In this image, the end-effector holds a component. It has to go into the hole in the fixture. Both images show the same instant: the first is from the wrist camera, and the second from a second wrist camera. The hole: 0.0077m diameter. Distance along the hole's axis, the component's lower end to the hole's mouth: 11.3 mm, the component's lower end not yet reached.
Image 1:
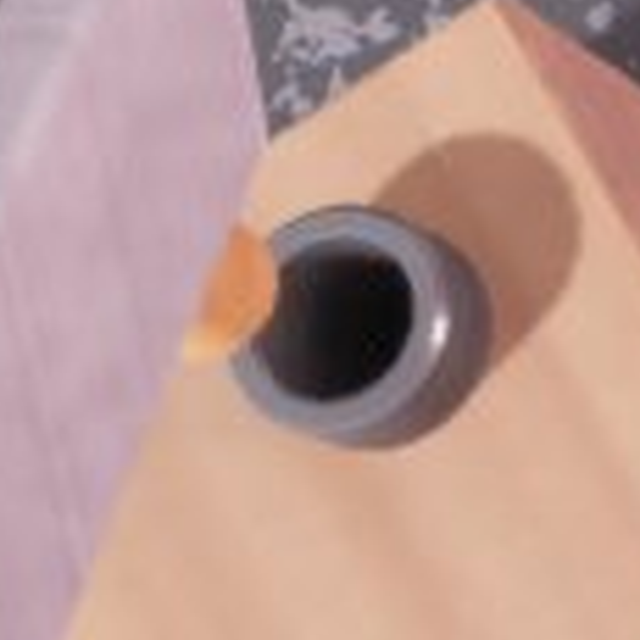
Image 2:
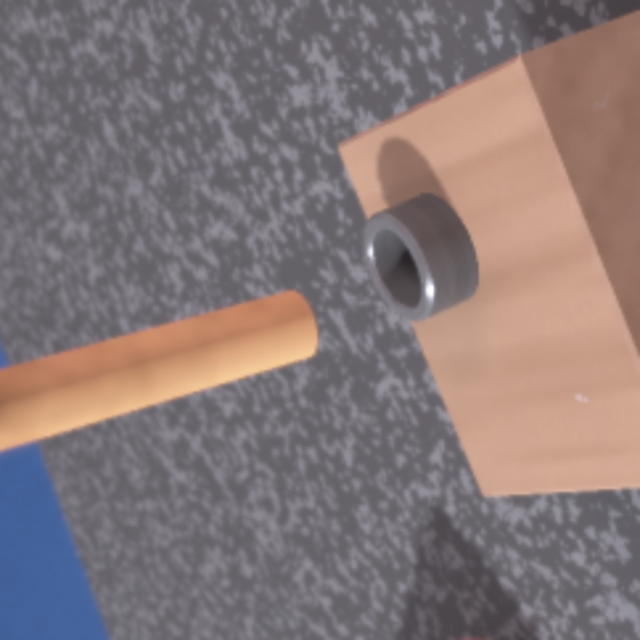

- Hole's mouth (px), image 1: (332, 316)
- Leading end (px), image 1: (205, 288)
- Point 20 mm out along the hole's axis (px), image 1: (128, 229)
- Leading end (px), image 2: (298, 324)
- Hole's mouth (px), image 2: (394, 269)
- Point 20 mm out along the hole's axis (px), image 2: (207, 350)
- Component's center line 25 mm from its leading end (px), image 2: (33, 400)
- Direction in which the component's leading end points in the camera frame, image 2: [0.76, -0.27, 0.59]
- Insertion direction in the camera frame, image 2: [0.76, -0.40, 0.52]
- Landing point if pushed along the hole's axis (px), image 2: (400, 279)
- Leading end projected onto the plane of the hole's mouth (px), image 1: (316, 334)
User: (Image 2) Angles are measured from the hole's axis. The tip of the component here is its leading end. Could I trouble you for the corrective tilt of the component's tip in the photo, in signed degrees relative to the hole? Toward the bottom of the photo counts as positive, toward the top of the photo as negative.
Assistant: -7°
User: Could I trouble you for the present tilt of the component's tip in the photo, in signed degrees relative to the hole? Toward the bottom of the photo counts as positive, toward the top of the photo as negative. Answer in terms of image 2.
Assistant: +7°
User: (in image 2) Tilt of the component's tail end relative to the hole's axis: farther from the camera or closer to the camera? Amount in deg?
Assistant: Closer, 4°
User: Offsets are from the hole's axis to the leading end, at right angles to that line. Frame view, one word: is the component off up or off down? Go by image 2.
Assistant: down
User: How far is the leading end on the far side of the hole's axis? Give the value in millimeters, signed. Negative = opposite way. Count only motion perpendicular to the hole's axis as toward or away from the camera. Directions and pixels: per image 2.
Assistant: -0.2
